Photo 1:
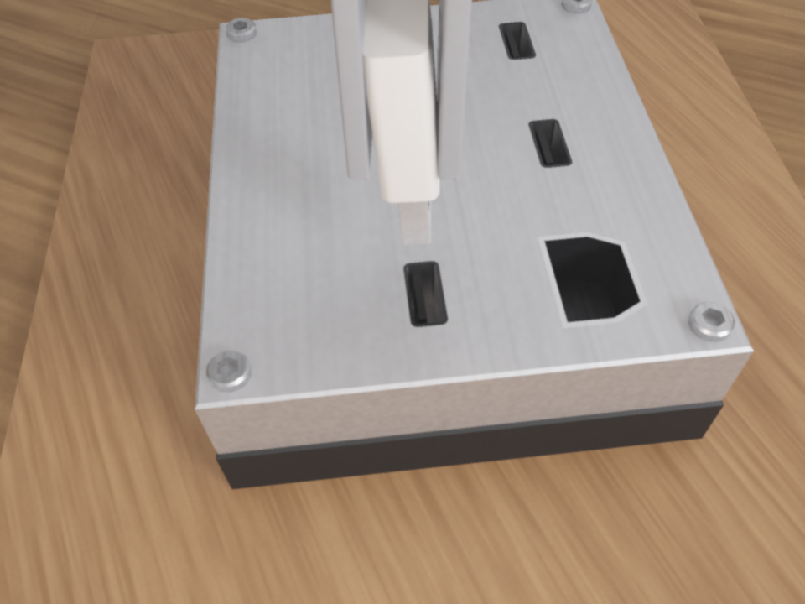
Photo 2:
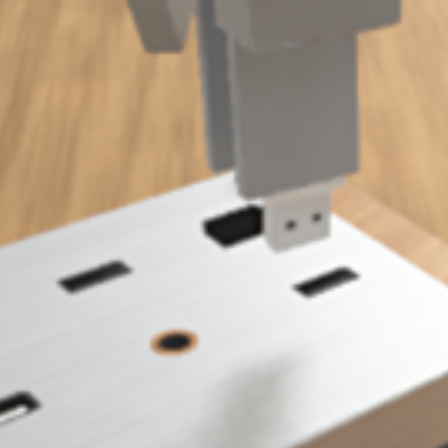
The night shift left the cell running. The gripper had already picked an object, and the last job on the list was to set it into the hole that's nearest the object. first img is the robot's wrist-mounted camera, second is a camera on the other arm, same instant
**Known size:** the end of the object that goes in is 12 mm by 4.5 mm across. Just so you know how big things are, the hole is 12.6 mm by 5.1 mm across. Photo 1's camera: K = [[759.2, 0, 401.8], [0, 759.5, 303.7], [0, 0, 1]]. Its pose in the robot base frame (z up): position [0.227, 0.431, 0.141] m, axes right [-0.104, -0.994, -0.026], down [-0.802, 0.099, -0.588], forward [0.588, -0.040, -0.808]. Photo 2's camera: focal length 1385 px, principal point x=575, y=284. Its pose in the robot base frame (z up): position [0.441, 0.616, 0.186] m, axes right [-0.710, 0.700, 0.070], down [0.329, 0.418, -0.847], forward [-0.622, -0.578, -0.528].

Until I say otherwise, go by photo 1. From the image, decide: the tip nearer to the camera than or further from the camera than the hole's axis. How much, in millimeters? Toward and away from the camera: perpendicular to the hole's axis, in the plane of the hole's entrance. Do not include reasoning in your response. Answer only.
6.5 mm further

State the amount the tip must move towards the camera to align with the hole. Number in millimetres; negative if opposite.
6.5

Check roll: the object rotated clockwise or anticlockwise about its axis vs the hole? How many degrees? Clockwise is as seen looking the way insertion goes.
7° clockwise

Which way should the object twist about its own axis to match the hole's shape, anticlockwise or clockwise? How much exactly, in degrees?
7° anticlockwise

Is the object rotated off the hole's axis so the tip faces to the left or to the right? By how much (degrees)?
4° right

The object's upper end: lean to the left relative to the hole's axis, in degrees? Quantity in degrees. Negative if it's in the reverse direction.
4

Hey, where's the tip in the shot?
x=417, y=217

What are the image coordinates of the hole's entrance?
x=425, y=293

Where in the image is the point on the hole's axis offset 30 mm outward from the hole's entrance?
x=424, y=163

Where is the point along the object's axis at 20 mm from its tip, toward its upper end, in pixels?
x=407, y=121

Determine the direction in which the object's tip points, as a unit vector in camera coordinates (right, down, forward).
[0.09, 0.59, 0.80]

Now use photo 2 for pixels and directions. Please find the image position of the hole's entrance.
x=326, y=281

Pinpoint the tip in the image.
x=298, y=240

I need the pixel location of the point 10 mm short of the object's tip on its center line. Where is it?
x=297, y=196

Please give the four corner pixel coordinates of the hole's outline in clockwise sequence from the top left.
x=292, y=286, x=344, y=266, x=360, y=276, x=307, y=297

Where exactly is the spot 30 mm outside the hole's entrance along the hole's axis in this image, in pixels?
x=322, y=146

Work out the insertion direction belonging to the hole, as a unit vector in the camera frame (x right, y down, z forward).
[-0.07, 0.85, 0.53]

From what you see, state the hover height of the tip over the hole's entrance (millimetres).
12.0

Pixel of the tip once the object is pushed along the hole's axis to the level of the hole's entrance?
x=300, y=293

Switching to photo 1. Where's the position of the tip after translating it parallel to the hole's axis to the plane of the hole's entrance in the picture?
x=417, y=263
